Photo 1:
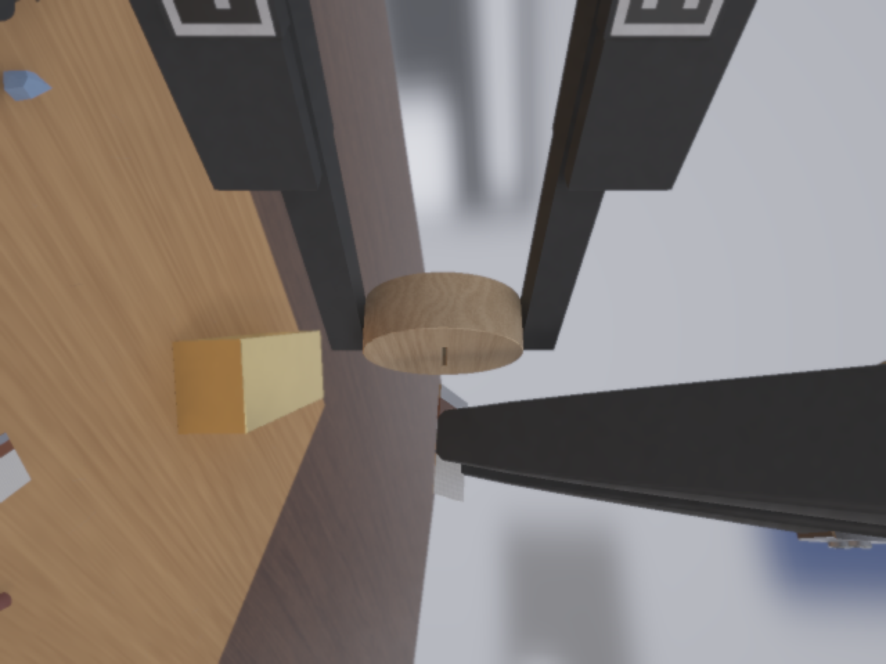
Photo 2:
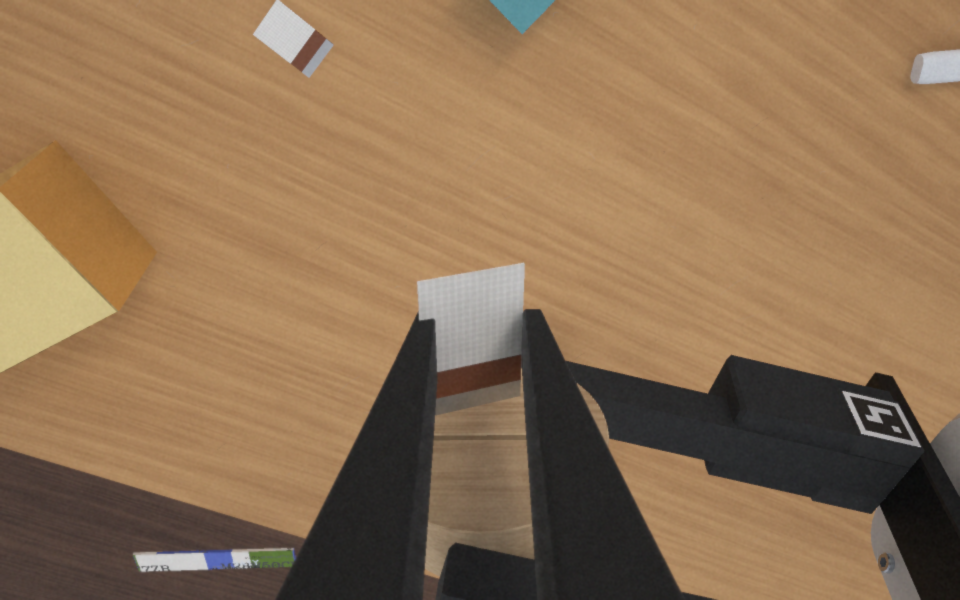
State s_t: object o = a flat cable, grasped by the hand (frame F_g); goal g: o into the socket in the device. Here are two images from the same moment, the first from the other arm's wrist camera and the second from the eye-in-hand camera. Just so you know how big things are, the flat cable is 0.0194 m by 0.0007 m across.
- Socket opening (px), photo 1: [444, 357]
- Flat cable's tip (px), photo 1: [454, 394]
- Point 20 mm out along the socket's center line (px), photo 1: [444, 423]
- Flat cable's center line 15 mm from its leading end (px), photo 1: [451, 444]
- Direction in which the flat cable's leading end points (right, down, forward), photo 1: [0.06, -0.91, 0.42]
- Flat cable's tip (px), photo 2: [472, 405]
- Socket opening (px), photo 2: [478, 436]
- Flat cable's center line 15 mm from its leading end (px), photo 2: [472, 341]
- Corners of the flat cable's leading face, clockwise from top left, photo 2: [424, 415], [518, 393], [519, 396], [425, 417]
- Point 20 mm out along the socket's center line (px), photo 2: [468, 361]
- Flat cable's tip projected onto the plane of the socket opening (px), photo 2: [478, 447]
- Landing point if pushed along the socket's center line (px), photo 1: [454, 357]

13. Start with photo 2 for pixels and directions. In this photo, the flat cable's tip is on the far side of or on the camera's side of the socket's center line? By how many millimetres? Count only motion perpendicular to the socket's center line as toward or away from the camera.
3 mm to the camera's side

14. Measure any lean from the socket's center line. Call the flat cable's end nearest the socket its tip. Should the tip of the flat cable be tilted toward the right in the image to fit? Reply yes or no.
yes

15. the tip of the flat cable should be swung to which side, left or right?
right

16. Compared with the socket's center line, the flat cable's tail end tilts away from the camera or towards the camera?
Away

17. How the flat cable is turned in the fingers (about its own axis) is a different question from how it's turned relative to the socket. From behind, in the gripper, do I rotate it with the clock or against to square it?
with

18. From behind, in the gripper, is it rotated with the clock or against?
against

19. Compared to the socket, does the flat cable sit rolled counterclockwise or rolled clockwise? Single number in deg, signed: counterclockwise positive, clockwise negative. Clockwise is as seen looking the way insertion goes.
25

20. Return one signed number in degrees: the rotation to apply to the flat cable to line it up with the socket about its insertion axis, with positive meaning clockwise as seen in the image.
25

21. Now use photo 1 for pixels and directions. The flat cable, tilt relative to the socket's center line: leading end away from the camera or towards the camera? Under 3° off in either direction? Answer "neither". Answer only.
Away

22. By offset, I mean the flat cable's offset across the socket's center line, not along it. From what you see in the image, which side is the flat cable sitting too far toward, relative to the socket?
The right

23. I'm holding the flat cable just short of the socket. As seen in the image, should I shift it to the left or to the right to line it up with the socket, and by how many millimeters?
To the left, 3 mm
